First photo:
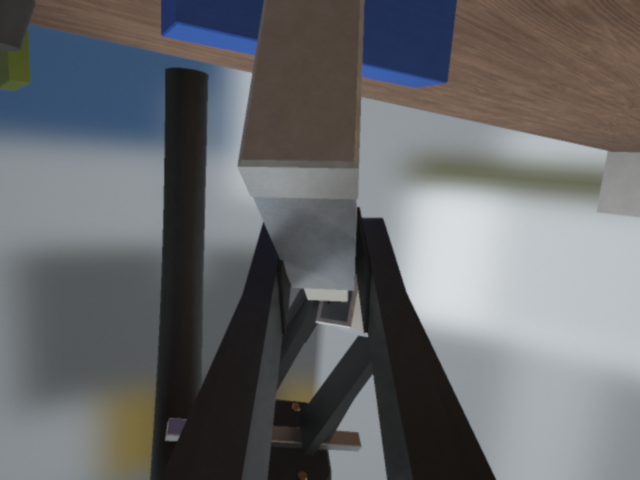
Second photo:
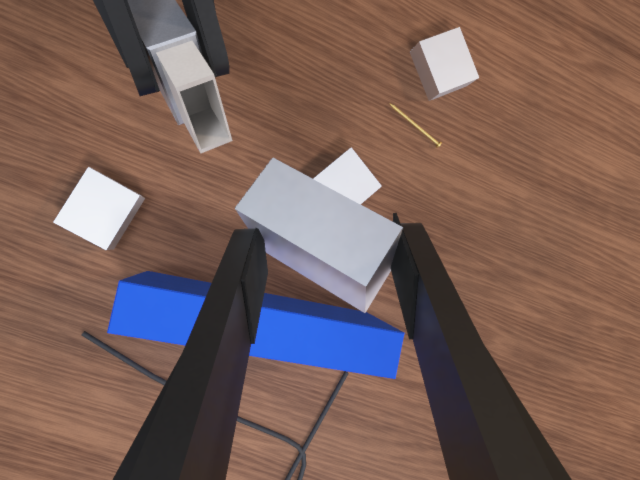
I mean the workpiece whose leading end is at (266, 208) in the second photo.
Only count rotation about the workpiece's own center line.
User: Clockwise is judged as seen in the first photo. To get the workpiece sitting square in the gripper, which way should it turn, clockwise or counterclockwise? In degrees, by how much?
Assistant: Counterclockwise, 6°
